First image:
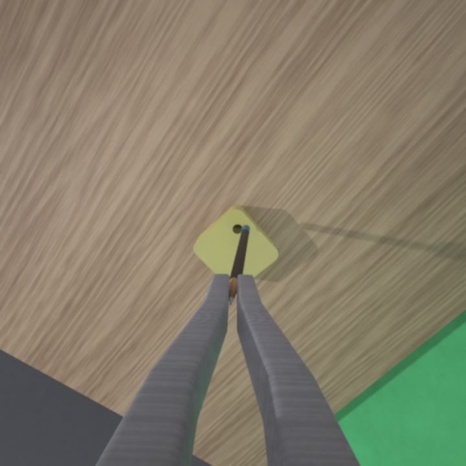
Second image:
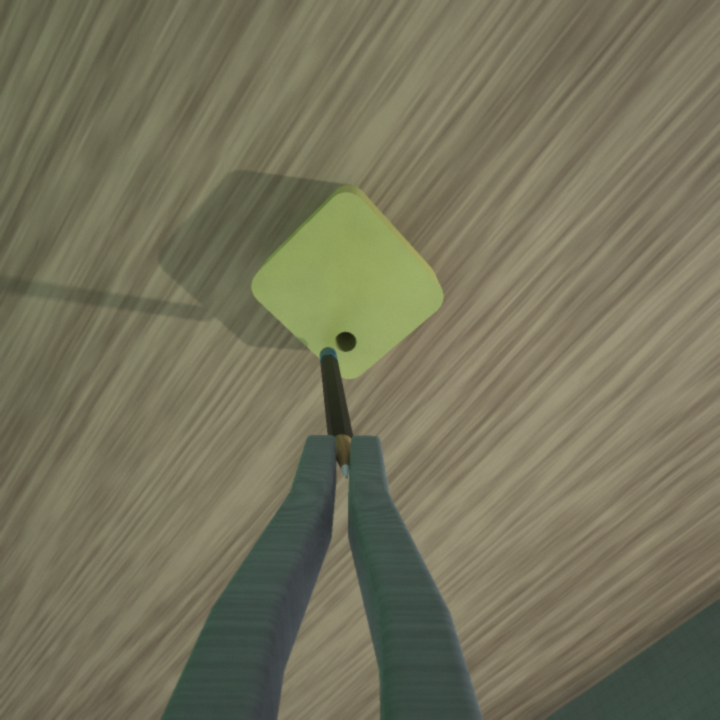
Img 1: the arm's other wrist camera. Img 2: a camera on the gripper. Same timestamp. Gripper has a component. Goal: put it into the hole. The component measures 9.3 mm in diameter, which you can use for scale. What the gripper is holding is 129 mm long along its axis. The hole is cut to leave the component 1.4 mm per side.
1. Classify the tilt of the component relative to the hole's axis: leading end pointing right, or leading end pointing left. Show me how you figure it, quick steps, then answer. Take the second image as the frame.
Leading end at (327, 354)
50 mm back along its center line: (332, 387)
If it were straight, that would be at (320, 398)
The difference has a component of 10.7 px right
At about 2.21 px/mm, that's 10.7 / 2.21 = 4.8 mm
Its rear end leans asin(4.8 / 50) = 6° that way, so its leading end points left
So: Left

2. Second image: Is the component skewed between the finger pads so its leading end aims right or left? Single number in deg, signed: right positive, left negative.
-6

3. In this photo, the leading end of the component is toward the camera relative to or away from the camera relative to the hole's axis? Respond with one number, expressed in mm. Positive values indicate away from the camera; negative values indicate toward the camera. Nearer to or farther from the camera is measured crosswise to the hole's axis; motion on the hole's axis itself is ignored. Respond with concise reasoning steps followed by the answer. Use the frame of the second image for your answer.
The second image: leading end at (327, 354), hole at (345, 341)
The first image: leading end at (246, 228), hole at (237, 229)
Let g be the gap along the axis, d the offset away from the second image's camera, and s the offset to the right in the second image
s ≈ -8.7 mm
In the second image it looks 7.8 mm out along the axis: 0.38 g + 0.93 d + 0.04 s = 7.8
In the first image it looks -0.5 mm out along the axis: 0.24 g - 0.95 d - 0.19 s = -0.5
Solving: g = 9.8 mm, d = 4.7 mm
So: 4.7

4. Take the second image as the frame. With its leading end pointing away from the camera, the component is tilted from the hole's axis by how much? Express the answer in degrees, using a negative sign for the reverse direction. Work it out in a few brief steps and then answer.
If it were straight, the component would be seen about 24° from end-on
It's seen about 17° from end-on
Its rear end leans 24 - 17 = 7° toward the camera, so its leading end points away from the camera
So: 7

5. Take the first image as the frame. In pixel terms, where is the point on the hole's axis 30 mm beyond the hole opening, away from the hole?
(237, 236)

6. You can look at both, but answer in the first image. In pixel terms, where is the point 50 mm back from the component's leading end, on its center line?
(242, 246)

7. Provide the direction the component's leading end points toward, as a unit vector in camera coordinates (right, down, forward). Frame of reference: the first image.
[0.13, -0.36, 0.93]

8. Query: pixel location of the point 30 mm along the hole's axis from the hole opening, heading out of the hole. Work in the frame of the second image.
(343, 364)

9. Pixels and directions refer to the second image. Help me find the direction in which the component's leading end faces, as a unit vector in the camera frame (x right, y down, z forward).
[-0.10, -0.30, 0.95]

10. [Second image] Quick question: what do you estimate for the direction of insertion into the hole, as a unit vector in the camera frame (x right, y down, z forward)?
[0.01, -0.41, 0.91]

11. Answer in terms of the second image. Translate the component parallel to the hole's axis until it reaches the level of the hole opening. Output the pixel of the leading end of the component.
(329, 347)

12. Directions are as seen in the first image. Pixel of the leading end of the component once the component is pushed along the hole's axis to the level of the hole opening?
(245, 226)
